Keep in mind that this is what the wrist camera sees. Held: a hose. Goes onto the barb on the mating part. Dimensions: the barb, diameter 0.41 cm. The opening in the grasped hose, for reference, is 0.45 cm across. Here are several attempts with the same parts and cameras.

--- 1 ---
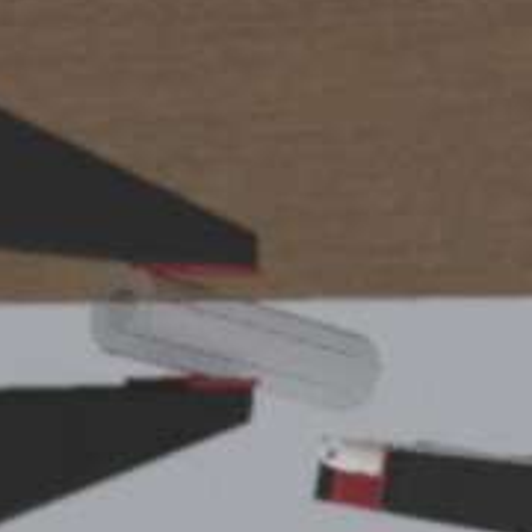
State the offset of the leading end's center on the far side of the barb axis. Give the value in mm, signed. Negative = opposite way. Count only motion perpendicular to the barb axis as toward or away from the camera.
-0.8

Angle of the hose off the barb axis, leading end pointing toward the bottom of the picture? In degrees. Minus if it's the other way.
2

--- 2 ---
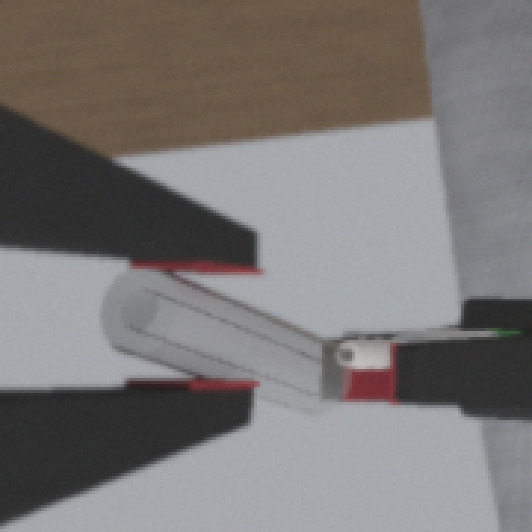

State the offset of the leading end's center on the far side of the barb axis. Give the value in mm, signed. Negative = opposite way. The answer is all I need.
0.5

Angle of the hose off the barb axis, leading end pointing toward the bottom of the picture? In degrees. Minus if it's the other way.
12

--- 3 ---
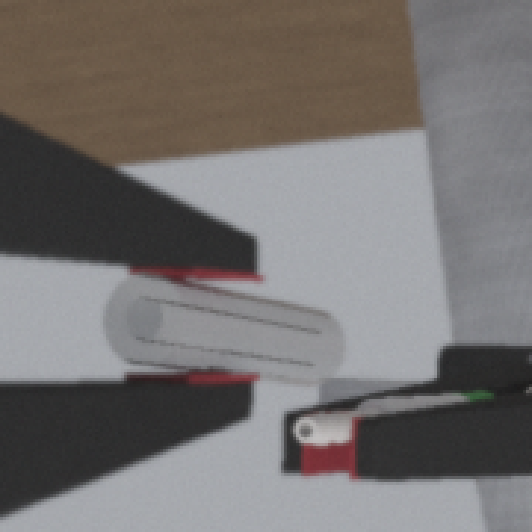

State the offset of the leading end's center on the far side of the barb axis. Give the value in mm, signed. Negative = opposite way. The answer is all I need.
-2.0

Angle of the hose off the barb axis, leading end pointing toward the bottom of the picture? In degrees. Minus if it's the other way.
4

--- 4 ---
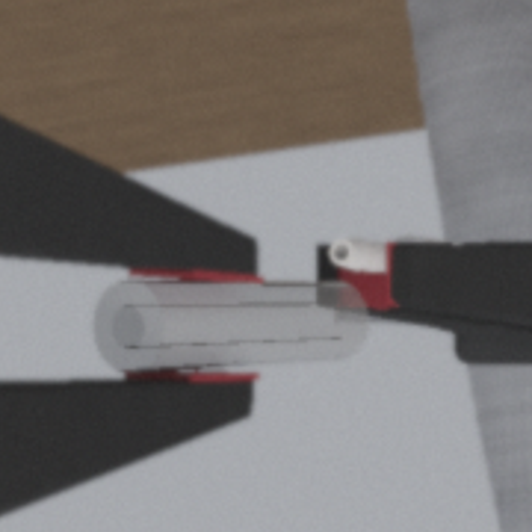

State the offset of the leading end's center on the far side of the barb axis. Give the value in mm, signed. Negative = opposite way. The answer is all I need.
-0.7

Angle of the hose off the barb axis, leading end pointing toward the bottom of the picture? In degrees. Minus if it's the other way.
-3

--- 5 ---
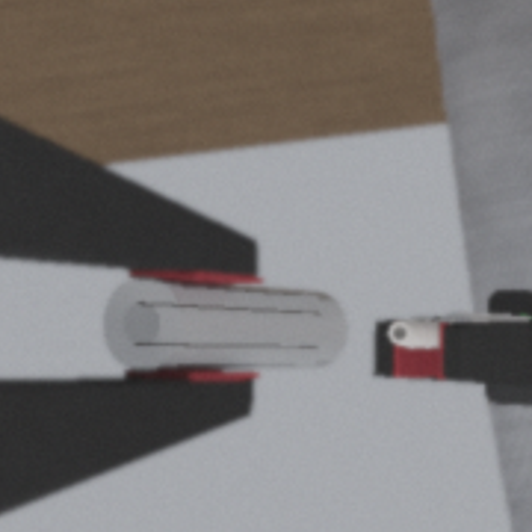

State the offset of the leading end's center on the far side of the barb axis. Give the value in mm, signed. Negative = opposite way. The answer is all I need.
0.0

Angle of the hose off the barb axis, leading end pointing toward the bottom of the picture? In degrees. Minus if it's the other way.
0

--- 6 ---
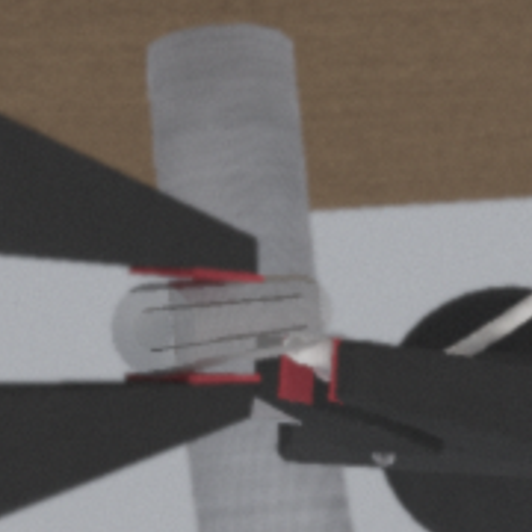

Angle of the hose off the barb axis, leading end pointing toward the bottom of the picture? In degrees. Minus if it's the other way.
-10

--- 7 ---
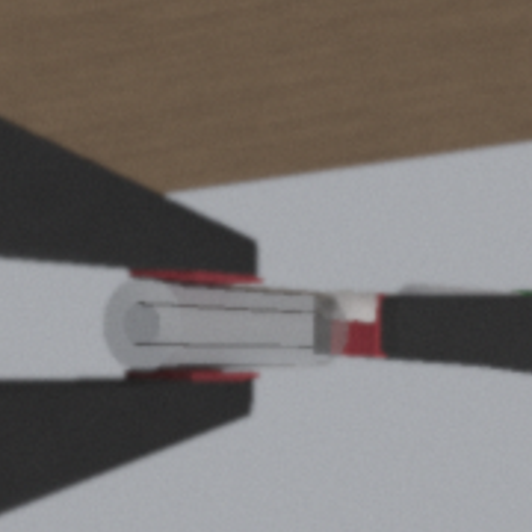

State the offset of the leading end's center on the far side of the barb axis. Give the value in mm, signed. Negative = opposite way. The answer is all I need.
0.0
